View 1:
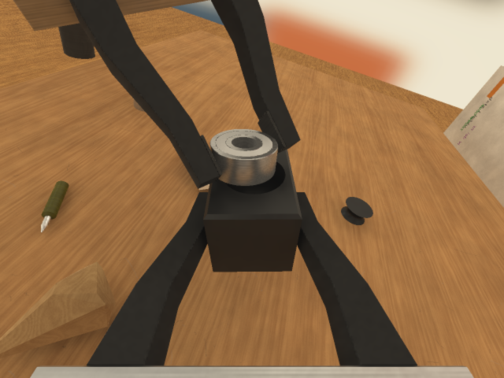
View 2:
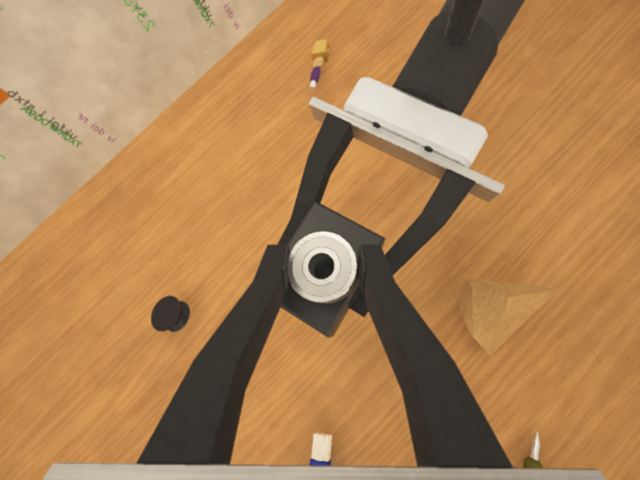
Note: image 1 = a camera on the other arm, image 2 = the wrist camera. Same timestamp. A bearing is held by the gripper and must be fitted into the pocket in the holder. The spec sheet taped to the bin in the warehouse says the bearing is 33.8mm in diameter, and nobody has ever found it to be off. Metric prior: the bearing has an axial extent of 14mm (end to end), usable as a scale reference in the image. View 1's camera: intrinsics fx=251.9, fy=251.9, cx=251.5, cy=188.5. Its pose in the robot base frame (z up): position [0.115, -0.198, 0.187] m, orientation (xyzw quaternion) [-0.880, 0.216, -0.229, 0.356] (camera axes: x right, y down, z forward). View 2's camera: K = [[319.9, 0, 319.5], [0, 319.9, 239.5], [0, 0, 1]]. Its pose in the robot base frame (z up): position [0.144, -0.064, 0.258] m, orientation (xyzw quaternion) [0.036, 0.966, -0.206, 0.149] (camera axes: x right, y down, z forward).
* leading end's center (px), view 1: [243, 167]
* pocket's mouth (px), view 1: [253, 173]
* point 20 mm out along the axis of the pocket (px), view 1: [254, 140]
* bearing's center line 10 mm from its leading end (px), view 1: [243, 150]
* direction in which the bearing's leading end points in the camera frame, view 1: [-0.05, 0.80, 0.59]
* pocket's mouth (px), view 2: [317, 266]
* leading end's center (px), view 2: [326, 270]
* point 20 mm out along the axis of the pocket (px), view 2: [313, 258]
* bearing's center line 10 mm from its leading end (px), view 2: [322, 267]
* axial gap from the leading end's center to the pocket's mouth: 4.0 mm
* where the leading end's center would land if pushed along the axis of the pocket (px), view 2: [326, 271]
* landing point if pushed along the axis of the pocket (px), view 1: [243, 173]
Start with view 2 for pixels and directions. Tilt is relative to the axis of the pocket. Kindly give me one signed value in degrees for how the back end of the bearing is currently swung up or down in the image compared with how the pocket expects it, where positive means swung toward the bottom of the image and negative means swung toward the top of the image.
+3°
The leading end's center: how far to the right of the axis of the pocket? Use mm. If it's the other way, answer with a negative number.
+4.8
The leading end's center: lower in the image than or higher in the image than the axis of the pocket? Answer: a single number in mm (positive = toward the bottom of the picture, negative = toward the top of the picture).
+2.8
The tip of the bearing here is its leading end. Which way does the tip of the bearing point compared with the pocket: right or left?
Right
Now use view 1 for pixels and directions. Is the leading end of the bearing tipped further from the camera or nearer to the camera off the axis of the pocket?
nearer
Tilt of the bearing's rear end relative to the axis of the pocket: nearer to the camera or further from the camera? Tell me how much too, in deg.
further, 5°
